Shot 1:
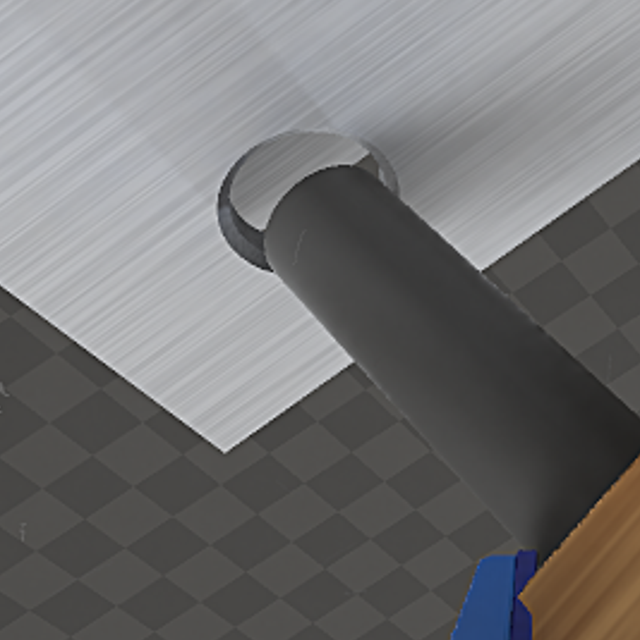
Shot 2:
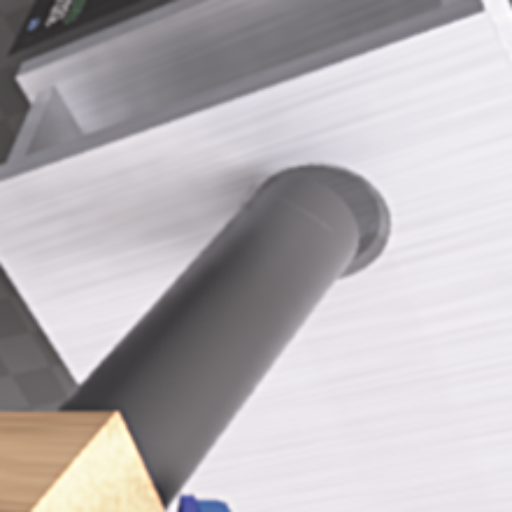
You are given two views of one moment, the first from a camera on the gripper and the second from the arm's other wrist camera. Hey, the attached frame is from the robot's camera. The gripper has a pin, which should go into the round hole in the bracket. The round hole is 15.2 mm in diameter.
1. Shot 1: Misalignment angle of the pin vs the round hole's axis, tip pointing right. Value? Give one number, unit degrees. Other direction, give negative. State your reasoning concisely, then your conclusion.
Tip at (327, 226)
30 mm back along its center line: (496, 395)
If it were straight, that would be at (372, 440)
The difference has a component of 131.6 px right
At about 12.42 px/mm, that's 131.6 / 12.42 = 10.6 mm
Its tail end leans asin(10.6 / 30) = 21° that way, so its tip points left
=> -21
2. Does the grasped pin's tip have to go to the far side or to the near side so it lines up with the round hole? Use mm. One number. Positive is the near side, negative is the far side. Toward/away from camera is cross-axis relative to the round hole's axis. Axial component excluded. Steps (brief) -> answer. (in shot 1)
Shot 1: tip at (327, 226), round hole at (309, 204)
Shot 2: tip at (303, 225), round hole at (313, 223)
Let g be the gap along the axis, d the offset away from shot 1's camera, and s the offset to the right in shot 1
s ≈ 1.2 mm
In shot 1 it looks 2.4 mm out along the axis: 0.57 g + 0.82 d - 0.01 s = 2.4
In shot 2 it looks 0.3 mm out along the axis: 0.58 g - 0.81 d - 0.06 s = 0.3
Solving: g = 2.4 mm, d = 1.3 mm
=> +1.3
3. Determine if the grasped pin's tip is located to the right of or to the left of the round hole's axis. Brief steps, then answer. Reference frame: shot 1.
Tip at (327, 226), round hole at (309, 204)
Gap along the axis ≈ 2.5 mm
Pushed straight in, it lands at (324, 211)
Its miss has a component of 13.0 px right
Scale that way ≈ 10.44 px/mm
Offset = 13.0 / 10.44 = 1.2 mm
=> Right
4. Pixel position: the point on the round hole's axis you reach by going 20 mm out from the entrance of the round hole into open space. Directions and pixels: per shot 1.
(335, 333)
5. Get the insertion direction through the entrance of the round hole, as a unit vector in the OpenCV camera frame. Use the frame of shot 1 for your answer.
[-0.29, -0.50, 0.82]
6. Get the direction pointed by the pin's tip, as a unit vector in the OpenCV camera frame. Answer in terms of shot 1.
[-0.61, -0.41, 0.68]
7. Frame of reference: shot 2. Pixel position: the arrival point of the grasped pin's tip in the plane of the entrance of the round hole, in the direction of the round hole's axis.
(303, 213)
